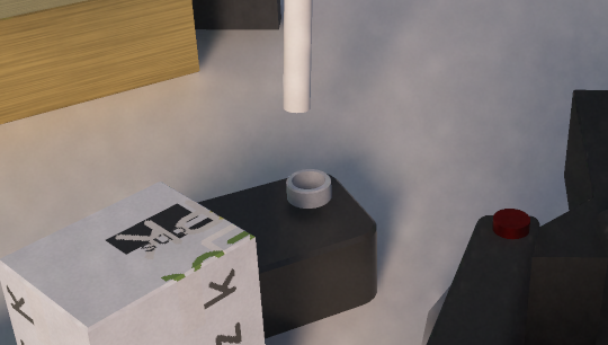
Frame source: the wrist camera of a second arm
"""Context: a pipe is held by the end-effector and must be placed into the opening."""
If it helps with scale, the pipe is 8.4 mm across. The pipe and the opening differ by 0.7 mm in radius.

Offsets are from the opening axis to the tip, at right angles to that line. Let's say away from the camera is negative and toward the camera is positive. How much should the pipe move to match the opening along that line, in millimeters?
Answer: +31.2 mm

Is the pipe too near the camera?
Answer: No

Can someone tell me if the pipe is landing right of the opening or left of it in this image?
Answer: It's landing left of it.

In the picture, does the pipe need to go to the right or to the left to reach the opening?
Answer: It needs to go to the right.

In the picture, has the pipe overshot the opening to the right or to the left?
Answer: It has overshot to the left.

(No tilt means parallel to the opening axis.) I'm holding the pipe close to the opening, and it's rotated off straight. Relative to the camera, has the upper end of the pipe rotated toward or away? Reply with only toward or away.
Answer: away

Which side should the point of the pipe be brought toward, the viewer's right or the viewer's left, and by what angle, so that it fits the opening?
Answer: The viewer's right, 4°

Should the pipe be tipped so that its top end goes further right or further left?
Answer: left

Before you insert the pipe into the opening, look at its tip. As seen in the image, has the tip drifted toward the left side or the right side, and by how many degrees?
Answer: The left side, 4 degrees
